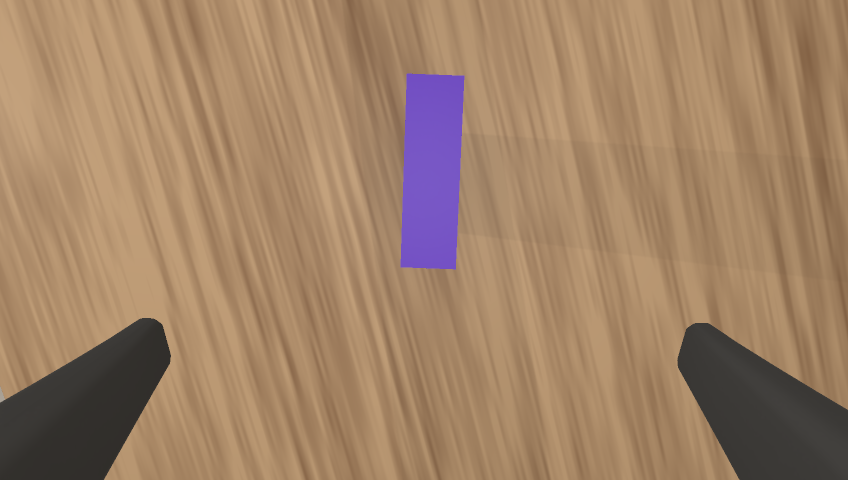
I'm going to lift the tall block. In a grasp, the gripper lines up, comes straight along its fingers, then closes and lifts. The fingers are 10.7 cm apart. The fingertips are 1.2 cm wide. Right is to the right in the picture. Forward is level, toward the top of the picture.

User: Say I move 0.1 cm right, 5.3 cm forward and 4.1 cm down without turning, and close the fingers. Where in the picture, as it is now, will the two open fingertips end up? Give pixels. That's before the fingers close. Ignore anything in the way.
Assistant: [237, 108] and [620, 111]

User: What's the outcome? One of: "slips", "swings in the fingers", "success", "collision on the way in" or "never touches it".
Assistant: success

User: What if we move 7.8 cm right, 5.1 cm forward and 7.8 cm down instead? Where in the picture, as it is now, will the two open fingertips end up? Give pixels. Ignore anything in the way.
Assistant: [495, 132] and [798, 135]
